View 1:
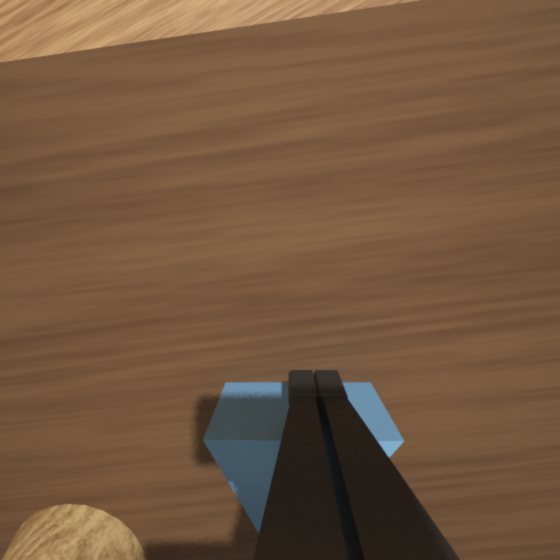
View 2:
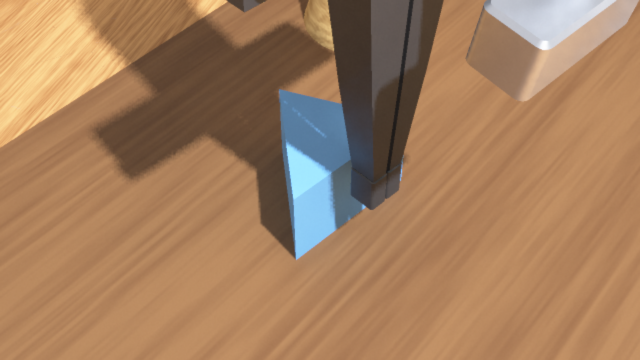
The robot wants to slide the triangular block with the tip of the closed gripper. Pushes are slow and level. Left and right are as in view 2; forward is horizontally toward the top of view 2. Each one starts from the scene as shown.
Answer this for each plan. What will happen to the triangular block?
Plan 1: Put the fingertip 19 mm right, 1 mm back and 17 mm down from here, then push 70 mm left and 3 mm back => It slides, and turns clockwise by about 25° (seen from above).
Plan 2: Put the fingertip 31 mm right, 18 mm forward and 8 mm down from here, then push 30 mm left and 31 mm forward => It slides, and turns counterclockwise by about 30° (seen from above).
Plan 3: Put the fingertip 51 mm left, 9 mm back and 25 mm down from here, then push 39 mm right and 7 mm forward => It slides, and turns counterclockwise by about 40° (seen from above).
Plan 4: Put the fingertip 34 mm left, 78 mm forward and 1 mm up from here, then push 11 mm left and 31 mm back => It slides, and turns counterclockwise by about 30° (seen from above).
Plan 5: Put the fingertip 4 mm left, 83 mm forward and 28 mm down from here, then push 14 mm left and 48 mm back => It slides along with almost no turn.
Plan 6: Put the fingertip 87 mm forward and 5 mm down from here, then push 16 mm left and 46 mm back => It slides along with almost no turn.
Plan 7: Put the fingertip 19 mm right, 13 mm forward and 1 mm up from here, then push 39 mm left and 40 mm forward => It slides, and turns counterclockwise by about 55° (seen from above).
